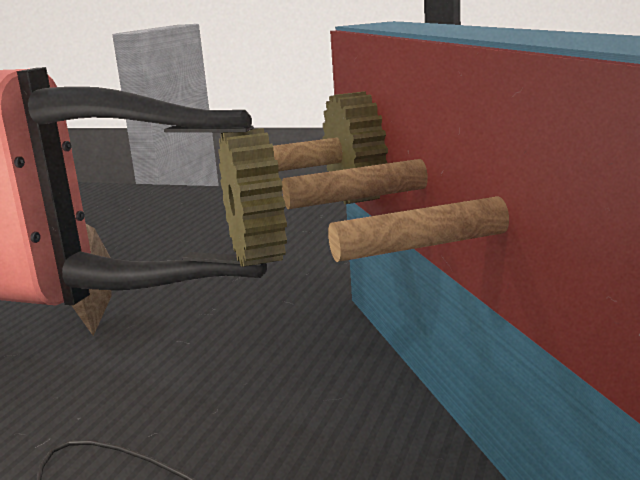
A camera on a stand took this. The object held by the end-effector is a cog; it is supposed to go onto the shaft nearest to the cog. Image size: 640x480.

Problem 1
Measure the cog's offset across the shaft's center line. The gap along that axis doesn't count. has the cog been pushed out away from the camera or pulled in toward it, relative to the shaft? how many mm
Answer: pushed out away from the camera, 6 mm
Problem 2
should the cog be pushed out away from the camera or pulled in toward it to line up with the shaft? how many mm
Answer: pulled in toward the camera, 6 mm
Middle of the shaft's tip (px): (285, 193)
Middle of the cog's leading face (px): (270, 194)
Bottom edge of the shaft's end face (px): (288, 209)
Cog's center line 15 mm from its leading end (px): (233, 199)
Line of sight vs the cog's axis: 79°
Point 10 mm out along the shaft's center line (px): (261, 197)
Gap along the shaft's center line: 5 mm
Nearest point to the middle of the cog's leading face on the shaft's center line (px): (273, 195)
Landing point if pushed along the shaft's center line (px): (282, 192)
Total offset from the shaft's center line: 6 mm
